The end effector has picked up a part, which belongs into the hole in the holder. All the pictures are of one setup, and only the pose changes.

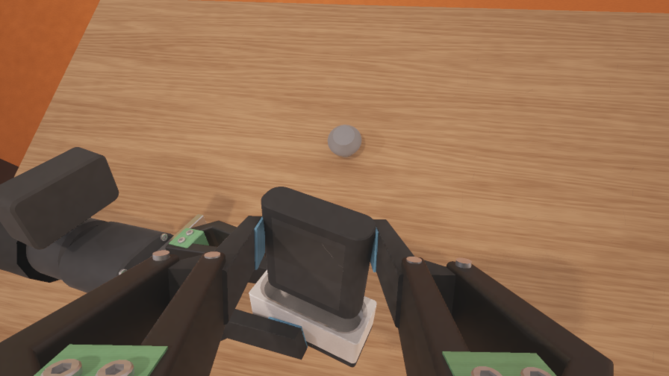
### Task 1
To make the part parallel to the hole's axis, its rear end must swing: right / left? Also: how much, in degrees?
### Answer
left, 1°

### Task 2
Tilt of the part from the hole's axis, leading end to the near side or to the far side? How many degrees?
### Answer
near side, 1°

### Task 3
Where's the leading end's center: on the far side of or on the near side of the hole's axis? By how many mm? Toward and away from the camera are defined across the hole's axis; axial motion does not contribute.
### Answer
far side, 2.4 mm
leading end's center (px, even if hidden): (314, 290)
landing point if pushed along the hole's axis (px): (314, 293)
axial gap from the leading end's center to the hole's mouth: 2.6 mm

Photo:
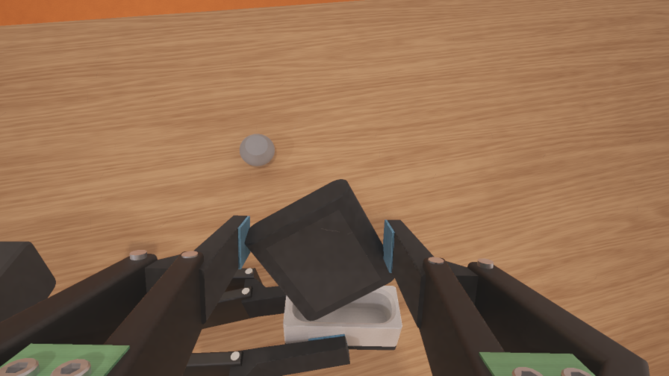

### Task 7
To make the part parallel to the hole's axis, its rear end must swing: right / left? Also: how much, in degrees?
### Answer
right, 30°

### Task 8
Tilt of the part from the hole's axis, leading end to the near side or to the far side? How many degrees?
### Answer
near side, 4°

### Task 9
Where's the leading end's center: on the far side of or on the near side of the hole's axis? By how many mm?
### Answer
near side, 4.1 mm
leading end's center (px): (349, 290)
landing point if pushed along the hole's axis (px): (347, 311)
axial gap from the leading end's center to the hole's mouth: 18.4 mm

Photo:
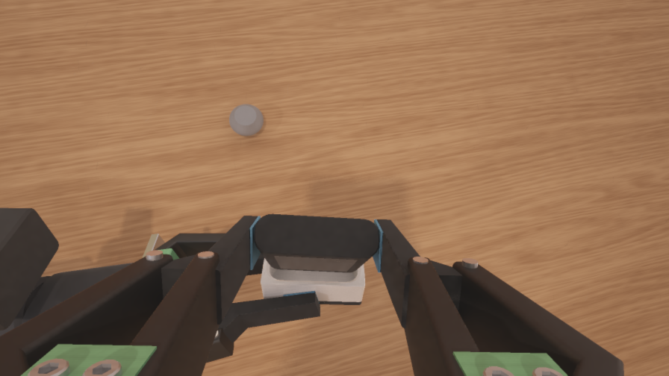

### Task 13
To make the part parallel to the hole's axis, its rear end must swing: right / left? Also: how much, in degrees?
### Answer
left, 1°

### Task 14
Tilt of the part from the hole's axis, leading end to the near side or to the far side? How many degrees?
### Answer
far side, 27°

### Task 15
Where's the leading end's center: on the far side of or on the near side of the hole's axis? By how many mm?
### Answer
near side, 8.2 mm
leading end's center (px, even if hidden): (314, 255)
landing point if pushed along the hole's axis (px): (314, 277)
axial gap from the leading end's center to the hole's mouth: 21.5 mm
